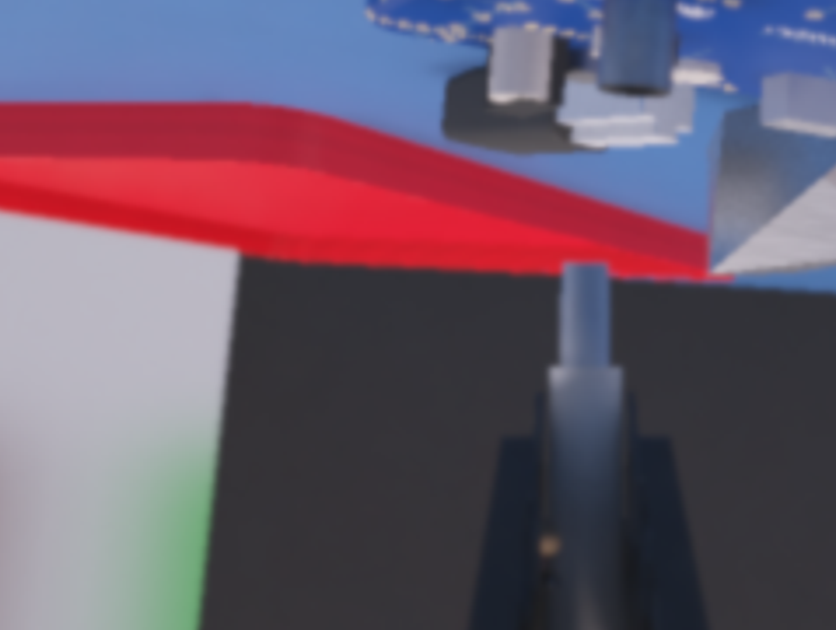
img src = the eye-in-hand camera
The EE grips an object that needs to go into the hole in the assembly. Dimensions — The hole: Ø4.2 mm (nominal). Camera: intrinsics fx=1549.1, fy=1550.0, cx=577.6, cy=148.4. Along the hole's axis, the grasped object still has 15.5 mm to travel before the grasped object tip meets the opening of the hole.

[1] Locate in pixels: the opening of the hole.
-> [633, 90]

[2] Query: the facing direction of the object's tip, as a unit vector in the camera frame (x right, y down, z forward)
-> [0.00, -0.99, 0.15]

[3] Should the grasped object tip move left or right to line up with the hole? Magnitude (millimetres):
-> right, 3.0 mm

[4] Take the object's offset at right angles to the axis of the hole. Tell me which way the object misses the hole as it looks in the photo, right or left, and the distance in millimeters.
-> Left, 3.0 millimeters

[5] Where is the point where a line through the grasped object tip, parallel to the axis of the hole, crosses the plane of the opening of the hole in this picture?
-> [599, 85]

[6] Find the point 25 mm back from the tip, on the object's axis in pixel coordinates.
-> [585, 565]

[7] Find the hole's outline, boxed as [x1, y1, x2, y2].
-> [609, 86, 657, 95]

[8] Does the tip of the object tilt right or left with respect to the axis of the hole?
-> left

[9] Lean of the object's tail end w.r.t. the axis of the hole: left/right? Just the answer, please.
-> right

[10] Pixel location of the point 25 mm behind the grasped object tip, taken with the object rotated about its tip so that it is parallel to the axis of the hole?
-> [562, 564]

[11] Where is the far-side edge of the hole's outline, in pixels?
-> [633, 95]

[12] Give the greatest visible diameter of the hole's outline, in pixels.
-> 48 px

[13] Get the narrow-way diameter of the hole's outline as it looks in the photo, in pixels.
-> 9 px

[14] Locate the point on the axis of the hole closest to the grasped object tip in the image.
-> [620, 267]
